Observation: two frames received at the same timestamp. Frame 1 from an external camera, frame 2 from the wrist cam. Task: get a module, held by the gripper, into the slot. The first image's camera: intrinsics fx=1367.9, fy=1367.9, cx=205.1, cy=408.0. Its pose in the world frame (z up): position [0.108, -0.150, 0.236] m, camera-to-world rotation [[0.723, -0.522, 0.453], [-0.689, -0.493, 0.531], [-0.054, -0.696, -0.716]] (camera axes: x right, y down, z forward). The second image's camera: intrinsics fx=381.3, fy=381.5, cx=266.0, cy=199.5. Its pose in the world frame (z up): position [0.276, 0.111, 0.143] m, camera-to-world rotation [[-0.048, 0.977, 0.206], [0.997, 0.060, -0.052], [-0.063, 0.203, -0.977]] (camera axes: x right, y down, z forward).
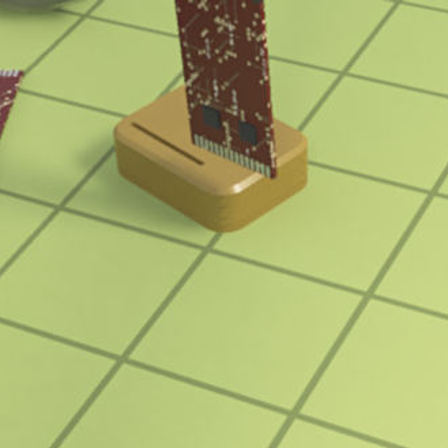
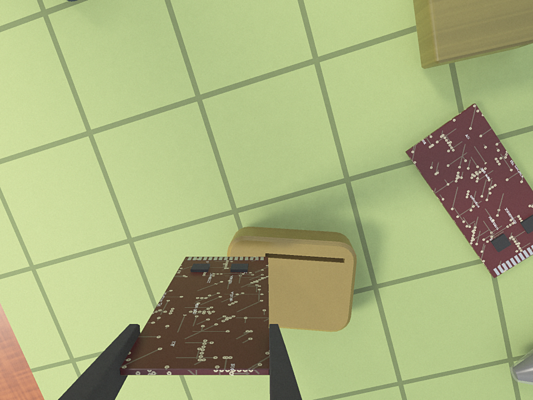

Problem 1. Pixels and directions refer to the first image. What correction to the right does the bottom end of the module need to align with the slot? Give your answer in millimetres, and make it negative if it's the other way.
-19.6
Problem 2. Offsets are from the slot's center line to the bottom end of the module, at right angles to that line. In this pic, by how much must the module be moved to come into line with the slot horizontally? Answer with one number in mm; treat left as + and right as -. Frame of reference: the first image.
+19.6 mm
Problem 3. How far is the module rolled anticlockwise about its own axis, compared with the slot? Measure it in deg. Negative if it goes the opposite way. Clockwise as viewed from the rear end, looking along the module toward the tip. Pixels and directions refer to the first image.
2.7
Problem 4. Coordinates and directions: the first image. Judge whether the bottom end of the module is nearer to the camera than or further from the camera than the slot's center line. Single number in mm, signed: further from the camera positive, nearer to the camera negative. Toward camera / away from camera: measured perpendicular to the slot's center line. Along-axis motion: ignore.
-23.9
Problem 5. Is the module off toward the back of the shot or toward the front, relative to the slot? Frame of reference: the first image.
Toward the front
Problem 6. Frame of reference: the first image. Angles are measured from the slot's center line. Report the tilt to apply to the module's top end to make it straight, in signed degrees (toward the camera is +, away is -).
+2.7°
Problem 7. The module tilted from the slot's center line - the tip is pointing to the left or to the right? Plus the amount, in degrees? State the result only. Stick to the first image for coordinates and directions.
right, 2.4°
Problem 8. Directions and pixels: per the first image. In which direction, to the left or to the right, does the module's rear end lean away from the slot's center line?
left
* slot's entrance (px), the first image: (166, 143)
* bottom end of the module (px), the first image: (233, 160)
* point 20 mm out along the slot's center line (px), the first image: (161, 86)
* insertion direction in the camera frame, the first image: [0.05, 0.70, 0.72]
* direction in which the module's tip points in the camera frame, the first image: [0.10, 0.73, 0.68]
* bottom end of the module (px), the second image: (227, 258)
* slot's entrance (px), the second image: (304, 258)
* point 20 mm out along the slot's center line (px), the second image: (306, 277)
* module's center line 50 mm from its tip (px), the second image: (207, 325)
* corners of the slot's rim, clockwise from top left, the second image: (265, 253), (344, 258), (344, 262), (265, 257)
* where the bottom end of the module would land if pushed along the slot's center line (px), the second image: (230, 250)
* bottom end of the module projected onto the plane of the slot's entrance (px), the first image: (234, 185)
